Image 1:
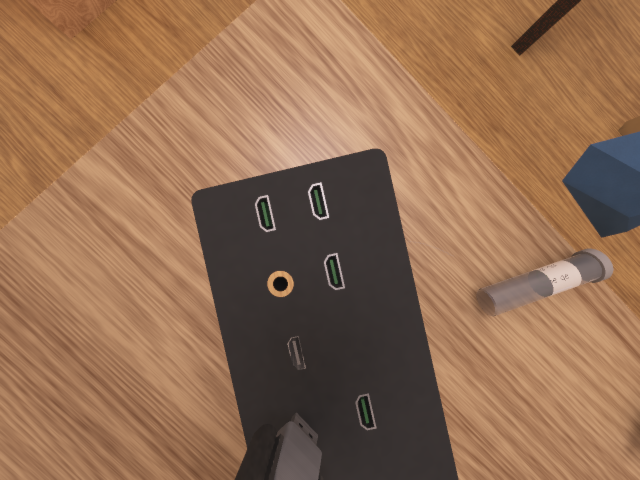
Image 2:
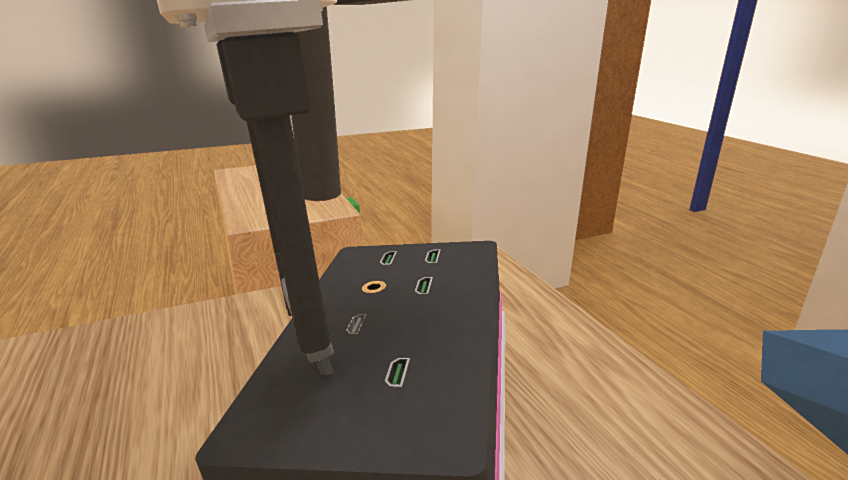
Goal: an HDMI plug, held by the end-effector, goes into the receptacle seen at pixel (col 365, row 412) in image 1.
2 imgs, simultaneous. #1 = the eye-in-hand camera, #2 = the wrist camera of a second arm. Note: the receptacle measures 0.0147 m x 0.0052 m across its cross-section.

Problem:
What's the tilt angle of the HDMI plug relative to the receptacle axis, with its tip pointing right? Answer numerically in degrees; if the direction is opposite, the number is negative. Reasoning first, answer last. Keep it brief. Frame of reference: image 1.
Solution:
Tip at (304, 426)
20 mm back along its center line: (293, 465)
If it were straight, that would be at (297, 462)
The difference has a component of 3.5 px left
At about 2.63 px/mm, that's 3.5 / 2.63 = 1.3 mm
Its tail end leans asin(1.3 / 20) = 4° that way, so its tip points right
Final answer: +4
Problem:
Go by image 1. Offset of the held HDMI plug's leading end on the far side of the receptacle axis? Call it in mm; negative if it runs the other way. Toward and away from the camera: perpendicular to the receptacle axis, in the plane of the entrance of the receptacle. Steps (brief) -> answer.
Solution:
Image 1: tip at (304, 426), receptacle at (365, 412)
Image 2: tip at (324, 365), receptacle at (397, 371)
Let g be the gap along the axis, d the offset away from image 1's camera, and s the offset to the right in image 1
s ≈ -27.7 mm
In image 1 it looks 2.2 mm out along the axis: 0.54 g + 0.83 d + 0.15 s = 2.2
In image 2 it looks 7.3 mm out along the axis: 0.8 g - 0.52 d - 0.31 s = 7.3
Solving: g = 2.4 mm, d = 6.1 mm
Final answer: +6.1
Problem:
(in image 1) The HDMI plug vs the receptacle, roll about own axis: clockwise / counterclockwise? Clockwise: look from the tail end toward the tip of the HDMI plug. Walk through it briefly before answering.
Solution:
Across its tip, its midline runs from (293, 415) to (314, 437)
Matched to the receptacle, that would run from (300, 411) to (307, 440)
So it's rolled about 32° counterclockwise
Final answer: Counterclockwise
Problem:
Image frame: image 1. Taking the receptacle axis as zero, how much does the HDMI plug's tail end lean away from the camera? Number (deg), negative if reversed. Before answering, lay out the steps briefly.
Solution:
If it were straight, the HDMI plug would be seen about 35° from end-on
It's seen about 39° from end-on
Its tail end leans 39 - 35 = 4° away from the camera, so its tip points towards the camera
Final answer: +4
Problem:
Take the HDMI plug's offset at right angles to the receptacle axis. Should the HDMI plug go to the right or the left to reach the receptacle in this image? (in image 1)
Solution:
The right
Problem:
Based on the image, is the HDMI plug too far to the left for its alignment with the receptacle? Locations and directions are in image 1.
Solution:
Yes
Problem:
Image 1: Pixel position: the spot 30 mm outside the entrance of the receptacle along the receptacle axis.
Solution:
(374, 466)
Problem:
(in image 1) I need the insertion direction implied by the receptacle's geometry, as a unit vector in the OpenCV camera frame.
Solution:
[0.04, -0.01, 1.00]
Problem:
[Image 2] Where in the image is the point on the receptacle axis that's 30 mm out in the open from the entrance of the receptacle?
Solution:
(385, 301)
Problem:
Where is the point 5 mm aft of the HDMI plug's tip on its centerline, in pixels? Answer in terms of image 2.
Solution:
(320, 354)
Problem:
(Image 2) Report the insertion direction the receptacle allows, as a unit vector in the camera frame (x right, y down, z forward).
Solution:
[0.11, 0.91, 0.39]
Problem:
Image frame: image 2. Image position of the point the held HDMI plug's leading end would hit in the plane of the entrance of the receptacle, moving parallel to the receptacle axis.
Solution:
(325, 370)
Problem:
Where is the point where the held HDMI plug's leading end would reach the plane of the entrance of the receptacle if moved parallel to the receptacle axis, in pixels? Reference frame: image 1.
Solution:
(304, 423)
